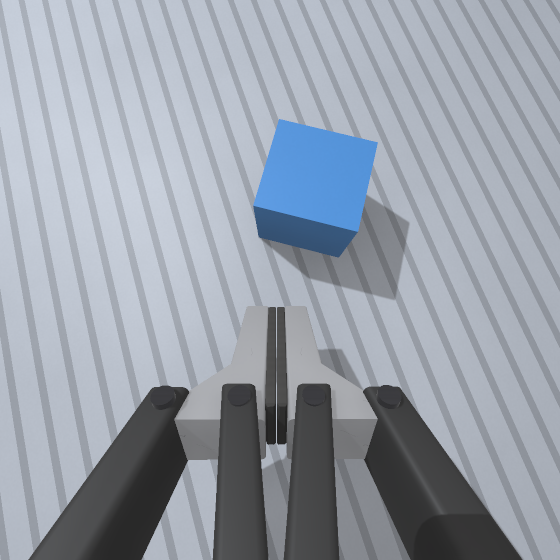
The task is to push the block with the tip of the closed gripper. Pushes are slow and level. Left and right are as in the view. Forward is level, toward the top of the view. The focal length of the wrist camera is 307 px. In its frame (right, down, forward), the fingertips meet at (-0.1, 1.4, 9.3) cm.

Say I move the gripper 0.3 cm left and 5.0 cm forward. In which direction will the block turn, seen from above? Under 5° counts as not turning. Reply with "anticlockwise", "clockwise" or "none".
clockwise
